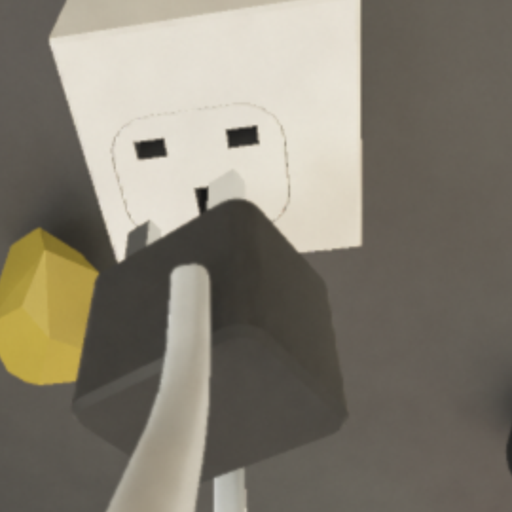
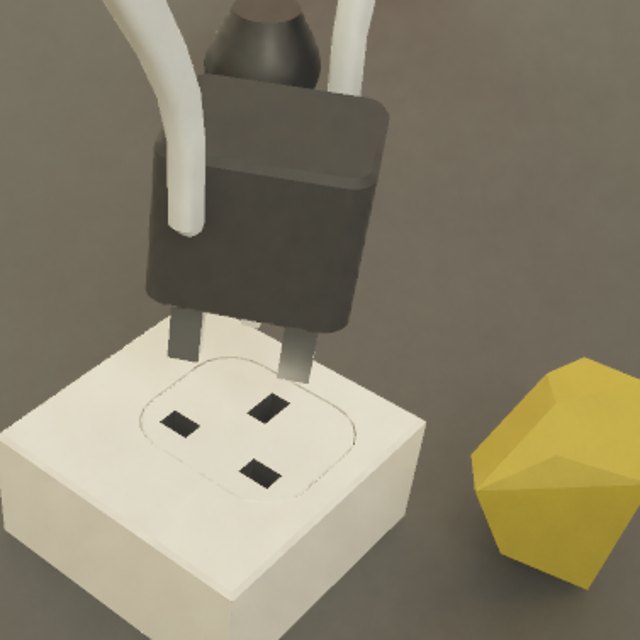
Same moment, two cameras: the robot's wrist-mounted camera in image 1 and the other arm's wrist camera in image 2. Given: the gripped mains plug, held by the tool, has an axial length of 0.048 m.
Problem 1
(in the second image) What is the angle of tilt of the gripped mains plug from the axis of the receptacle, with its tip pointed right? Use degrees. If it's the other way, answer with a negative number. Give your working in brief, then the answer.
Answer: Tip at (246, 338)
30 mm back along its center line: (264, 211)
If it were straight, that would be at (257, 213)
The difference has a component of 5.8 px right
At about 5.37 px/mm, that's 5.8 / 5.37 = 1.1 mm
Its back end leans asin(1.1 / 30) = 2° that way, so its tip points left
=> -2
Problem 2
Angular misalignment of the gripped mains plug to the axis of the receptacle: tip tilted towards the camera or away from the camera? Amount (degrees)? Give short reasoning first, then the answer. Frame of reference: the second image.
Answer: If it were straight, the gripped mains plug would be seen about 51° from end-on
It's seen about 53° from end-on
Its back end leans 53 - 51 = 2° away from the camera, so its tip points towards the camera
=> 2 degrees towards
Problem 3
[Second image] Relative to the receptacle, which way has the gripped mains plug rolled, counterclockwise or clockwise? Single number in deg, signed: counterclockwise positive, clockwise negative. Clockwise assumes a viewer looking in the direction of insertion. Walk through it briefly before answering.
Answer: Across its tip, its midline runs from (179, 325) to (315, 350)
Matched to the receptacle, that would run from (194, 308) to (302, 369)
So it's rolled about 28° counterclockwise
=> 28
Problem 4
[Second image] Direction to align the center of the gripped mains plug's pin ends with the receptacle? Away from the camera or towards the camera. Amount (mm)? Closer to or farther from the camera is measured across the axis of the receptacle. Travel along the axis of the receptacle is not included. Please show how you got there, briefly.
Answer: The second image: tip at (246, 338), receptacle at (247, 425)
The first image: tip at (211, 233), receptacle at (202, 176)
Let g be the gap along the axis, d the offset away from the second image's camera, and s the offset to the right in the second image
s ≈ -1.7 mm
In the second image it looks 17.8 mm out along the axis: 0.73 g + 0.69 d = 17.8
In the first image it looks 2.2 mm across the axis (right is positive): 0.71 d - 0.71 s = 2.2
Solving: g = 23.1 mm, d = 1.4 mm
=> 1.4 mm towards
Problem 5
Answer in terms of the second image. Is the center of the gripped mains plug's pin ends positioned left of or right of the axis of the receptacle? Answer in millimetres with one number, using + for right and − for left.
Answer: -1.7
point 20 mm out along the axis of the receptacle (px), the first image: (201, 225)
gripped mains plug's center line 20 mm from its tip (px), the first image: (210, 299)
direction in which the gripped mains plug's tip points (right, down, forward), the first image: [0.02, -0.68, 0.73]
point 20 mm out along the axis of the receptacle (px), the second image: (254, 354)
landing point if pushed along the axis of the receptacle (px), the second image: (239, 420)
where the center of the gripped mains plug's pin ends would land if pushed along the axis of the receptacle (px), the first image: (211, 176)
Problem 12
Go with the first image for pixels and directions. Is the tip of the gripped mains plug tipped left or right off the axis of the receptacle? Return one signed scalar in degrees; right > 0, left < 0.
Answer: 0
